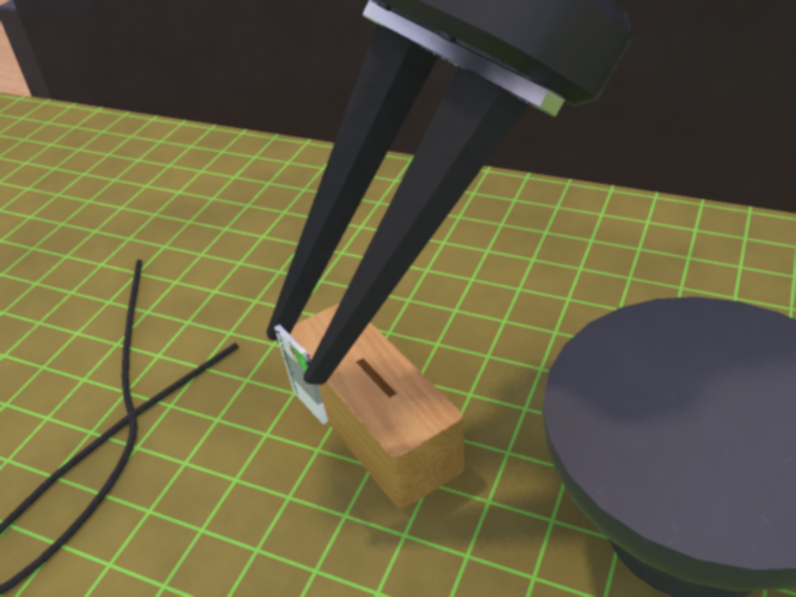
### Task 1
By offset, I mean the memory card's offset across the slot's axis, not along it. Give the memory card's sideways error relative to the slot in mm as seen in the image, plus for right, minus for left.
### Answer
-27.2 mm
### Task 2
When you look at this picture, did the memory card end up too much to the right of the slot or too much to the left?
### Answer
left
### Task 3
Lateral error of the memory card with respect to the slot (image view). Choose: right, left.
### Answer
Left
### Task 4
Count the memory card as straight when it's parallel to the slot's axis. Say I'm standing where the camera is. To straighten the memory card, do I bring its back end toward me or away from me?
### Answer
Toward
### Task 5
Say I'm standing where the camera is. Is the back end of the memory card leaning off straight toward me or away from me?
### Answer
Away
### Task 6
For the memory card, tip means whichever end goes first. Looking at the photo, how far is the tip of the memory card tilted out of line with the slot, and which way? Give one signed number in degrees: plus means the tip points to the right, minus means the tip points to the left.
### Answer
3°
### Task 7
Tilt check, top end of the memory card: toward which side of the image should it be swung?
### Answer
Right
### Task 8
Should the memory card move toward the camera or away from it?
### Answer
away
